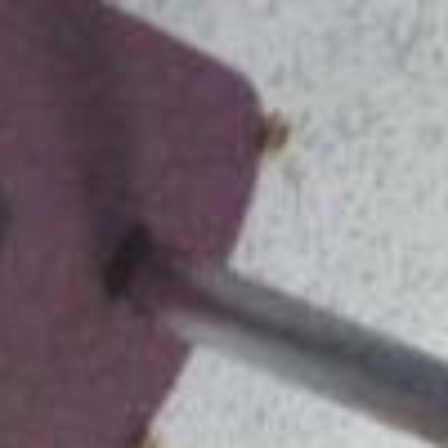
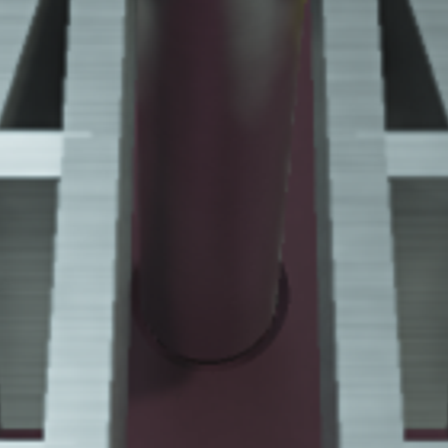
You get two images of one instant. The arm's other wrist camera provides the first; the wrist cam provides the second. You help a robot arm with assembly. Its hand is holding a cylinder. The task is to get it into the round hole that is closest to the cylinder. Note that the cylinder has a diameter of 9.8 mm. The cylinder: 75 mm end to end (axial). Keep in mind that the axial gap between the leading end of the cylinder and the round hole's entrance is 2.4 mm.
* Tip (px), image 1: (142,275)
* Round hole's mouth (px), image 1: (130,263)
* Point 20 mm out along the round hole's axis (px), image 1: (283,330)
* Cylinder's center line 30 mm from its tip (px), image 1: (378,376)
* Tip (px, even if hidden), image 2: (208,299)
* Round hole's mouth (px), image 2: (209,293)
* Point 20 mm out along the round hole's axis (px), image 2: (208,197)
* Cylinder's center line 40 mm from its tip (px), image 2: (217,66)
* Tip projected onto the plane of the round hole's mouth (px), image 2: (208,310)
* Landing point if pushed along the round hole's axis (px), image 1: (124,267)

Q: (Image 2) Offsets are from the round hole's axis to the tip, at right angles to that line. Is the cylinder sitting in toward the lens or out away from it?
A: in

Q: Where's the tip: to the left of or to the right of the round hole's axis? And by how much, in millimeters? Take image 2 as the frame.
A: Left, 0.1 mm

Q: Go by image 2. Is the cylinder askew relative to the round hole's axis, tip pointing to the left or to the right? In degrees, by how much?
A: Left, 1°

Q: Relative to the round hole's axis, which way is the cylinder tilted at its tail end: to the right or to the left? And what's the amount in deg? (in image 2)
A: Right, 1°

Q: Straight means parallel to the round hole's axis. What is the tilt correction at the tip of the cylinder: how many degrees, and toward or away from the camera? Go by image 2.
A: 2° away from the camera

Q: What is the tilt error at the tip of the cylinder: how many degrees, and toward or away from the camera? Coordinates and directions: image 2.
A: 2° toward the camera
